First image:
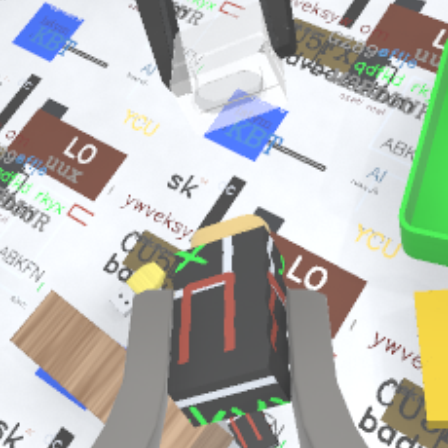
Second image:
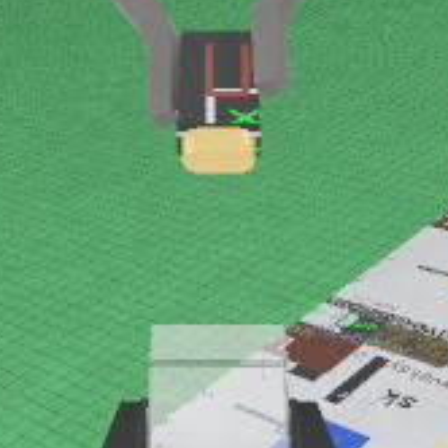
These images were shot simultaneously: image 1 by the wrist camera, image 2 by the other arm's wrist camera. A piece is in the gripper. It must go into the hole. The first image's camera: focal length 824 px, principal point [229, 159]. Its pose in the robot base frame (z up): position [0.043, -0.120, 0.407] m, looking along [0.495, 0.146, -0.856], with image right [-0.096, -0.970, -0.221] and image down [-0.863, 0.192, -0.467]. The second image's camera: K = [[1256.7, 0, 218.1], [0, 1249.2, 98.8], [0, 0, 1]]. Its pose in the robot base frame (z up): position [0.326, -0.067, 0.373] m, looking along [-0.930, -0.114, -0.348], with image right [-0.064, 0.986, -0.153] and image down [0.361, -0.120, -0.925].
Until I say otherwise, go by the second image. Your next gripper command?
It's lined up and straight, so guide it straight in.
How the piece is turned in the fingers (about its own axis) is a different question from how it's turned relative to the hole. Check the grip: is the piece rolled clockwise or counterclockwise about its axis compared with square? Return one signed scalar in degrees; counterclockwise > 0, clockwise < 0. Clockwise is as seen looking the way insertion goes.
+24
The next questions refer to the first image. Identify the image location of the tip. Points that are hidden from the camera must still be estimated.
[229, 234]
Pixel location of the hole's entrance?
[229, 95]
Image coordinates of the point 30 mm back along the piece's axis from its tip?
[229, 375]
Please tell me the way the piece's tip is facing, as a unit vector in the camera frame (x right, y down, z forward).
[0.00, -0.62, 0.79]
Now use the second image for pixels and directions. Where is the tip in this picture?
[218, 161]
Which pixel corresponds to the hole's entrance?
[218, 350]
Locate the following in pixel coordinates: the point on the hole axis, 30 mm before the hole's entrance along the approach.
[218, 216]
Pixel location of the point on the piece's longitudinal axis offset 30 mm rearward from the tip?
[218, 59]
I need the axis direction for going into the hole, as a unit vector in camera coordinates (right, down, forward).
[0.00, 0.69, -0.73]
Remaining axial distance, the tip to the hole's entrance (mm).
43.9 mm
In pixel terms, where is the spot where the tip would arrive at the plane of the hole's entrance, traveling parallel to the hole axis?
[218, 349]
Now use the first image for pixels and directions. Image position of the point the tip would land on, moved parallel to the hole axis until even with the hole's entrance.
[228, 94]
